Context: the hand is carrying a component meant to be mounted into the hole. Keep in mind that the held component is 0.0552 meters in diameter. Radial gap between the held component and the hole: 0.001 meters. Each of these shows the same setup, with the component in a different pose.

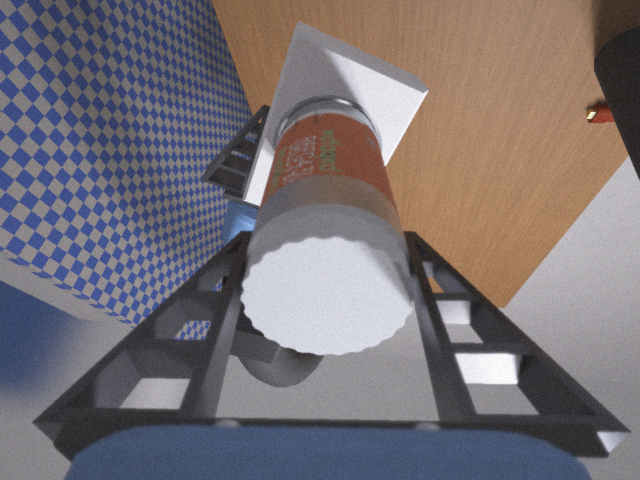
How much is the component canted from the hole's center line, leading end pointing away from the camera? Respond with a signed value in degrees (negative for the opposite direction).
0
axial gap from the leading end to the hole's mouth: 0.4 mm

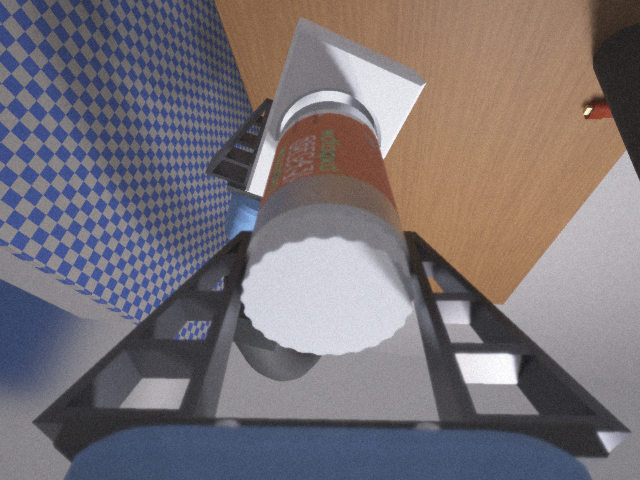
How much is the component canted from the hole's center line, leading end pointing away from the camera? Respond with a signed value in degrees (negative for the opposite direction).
0
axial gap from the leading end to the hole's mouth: 10.0 mm

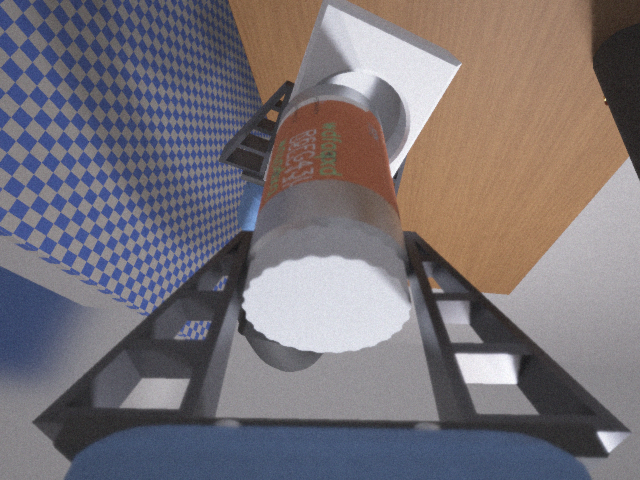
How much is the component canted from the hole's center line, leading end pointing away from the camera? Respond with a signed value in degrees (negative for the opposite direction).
-5
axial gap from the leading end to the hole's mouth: 3.2 mm

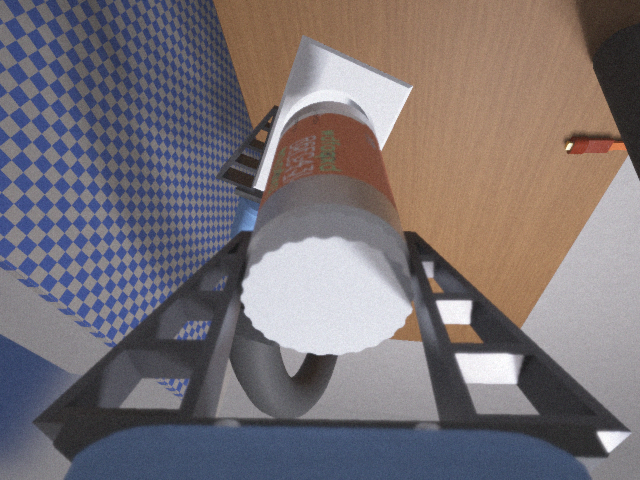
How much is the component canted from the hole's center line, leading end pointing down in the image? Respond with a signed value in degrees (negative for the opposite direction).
-9
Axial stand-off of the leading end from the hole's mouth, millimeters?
Hard to tell from nearly end-on: about 21 to 46 mm. A look from the side would settle it.

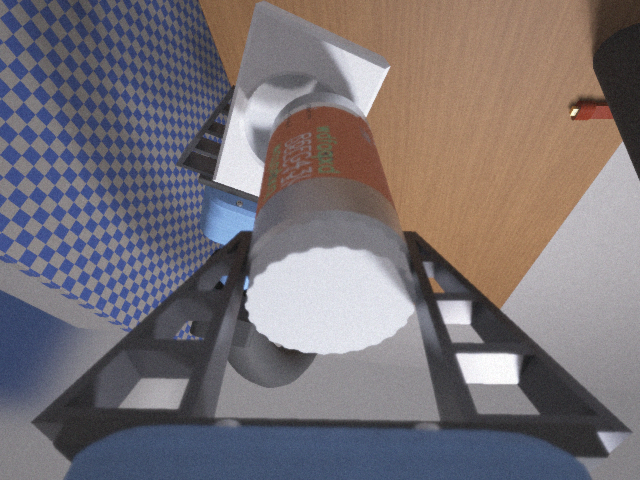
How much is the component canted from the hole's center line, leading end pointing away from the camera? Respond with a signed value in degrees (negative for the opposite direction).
-5
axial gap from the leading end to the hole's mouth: 9.9 mm

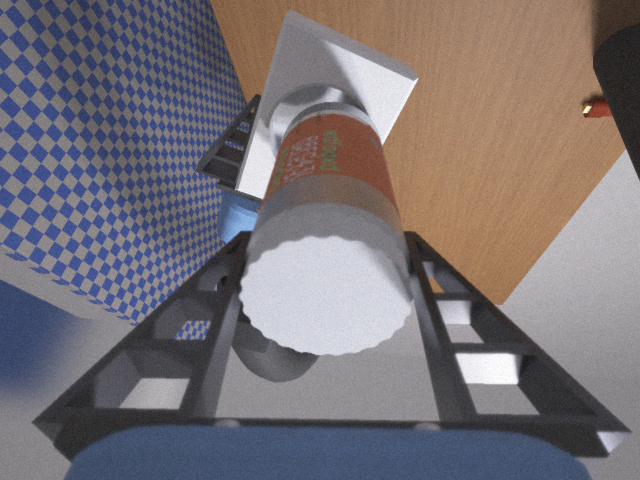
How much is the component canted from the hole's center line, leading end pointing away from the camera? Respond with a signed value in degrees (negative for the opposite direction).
0
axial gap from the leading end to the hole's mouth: 5.5 mm

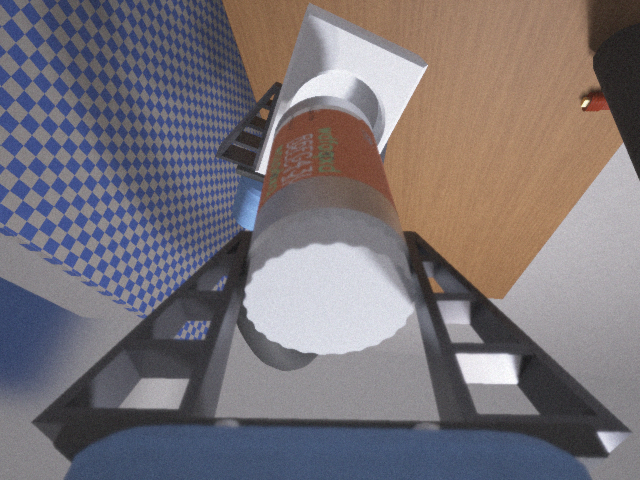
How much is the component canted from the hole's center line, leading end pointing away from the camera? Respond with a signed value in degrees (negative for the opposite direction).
-2
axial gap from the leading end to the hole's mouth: 27.2 mm
